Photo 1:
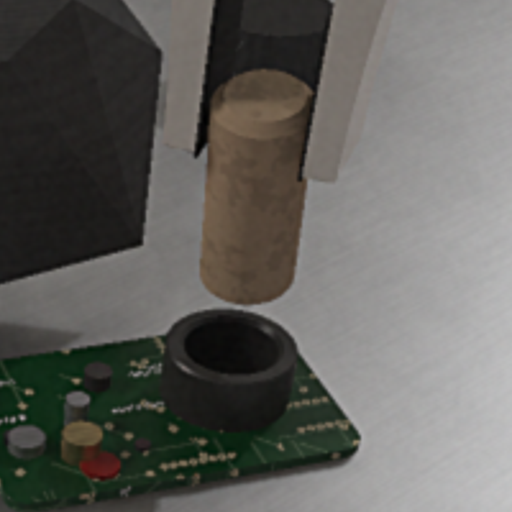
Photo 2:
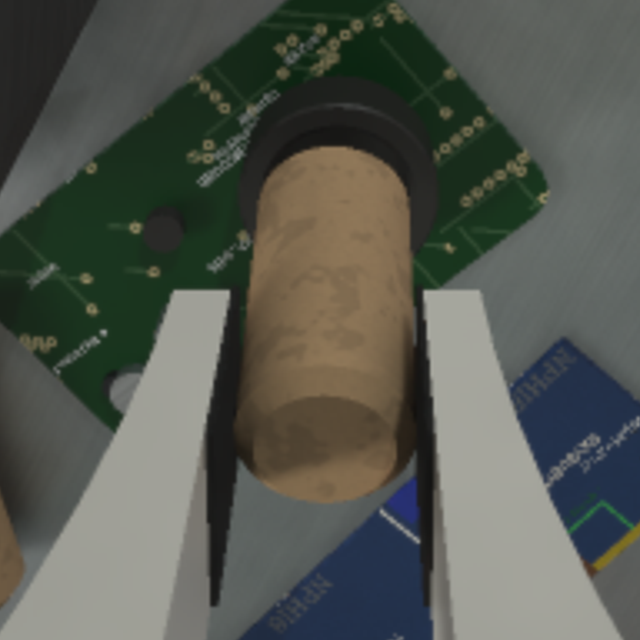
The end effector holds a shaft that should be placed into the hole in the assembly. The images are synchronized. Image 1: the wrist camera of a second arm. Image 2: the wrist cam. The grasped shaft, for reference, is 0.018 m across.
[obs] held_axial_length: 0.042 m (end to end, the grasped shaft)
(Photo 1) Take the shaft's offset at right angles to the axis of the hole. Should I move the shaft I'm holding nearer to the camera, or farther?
I should move it nearer.
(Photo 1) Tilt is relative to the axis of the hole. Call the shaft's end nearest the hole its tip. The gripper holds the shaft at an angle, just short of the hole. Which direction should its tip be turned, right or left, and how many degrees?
Left, 3 degrees
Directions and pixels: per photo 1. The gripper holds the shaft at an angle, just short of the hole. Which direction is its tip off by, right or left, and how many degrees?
Right, 3 degrees
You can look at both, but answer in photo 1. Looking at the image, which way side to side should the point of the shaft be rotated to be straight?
Left
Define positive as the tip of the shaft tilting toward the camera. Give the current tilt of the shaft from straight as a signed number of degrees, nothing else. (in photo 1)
-12
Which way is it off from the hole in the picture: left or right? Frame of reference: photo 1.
Right
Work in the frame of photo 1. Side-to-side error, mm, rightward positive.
0.7 mm
